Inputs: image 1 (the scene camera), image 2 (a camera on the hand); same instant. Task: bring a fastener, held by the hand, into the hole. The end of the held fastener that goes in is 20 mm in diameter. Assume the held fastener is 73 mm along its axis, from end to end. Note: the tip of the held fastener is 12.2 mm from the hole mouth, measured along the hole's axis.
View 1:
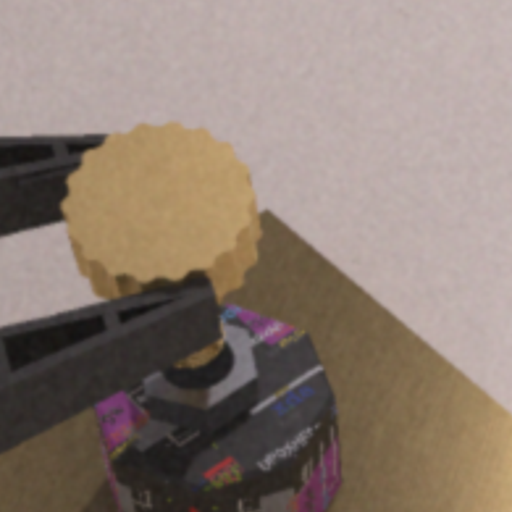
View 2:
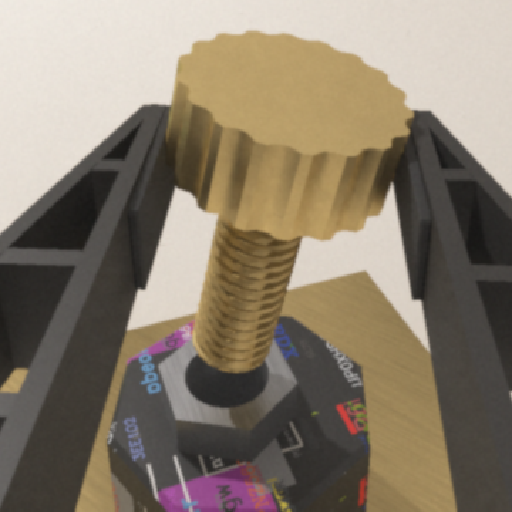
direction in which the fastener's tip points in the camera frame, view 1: [-0.07, 0.49, 0.87]
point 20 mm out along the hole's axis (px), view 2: (224, 312)
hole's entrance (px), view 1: (197, 361)
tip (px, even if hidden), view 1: (189, 338)
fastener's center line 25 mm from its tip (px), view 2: (250, 265)

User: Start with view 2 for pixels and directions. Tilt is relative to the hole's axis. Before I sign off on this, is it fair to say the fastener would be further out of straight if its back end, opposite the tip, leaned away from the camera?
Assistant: No

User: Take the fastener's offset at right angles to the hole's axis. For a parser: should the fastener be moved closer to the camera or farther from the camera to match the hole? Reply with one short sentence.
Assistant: It should be moved farther from the camera.

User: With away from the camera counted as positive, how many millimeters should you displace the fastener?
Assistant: 1.5 mm

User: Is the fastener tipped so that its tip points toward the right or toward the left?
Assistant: Its tip points toward the left.

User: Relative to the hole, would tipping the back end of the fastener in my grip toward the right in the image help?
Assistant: No
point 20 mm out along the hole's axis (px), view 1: (190, 315)
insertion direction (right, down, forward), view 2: [0.01, 0.91, 0.42]
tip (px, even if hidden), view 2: (230, 341)

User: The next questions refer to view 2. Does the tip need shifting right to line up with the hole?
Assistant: no

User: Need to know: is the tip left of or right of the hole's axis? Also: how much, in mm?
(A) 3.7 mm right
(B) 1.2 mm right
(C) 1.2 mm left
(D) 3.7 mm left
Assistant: B
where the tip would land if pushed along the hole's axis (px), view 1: (193, 366)
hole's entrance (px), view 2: (226, 374)
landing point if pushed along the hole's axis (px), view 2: (231, 378)
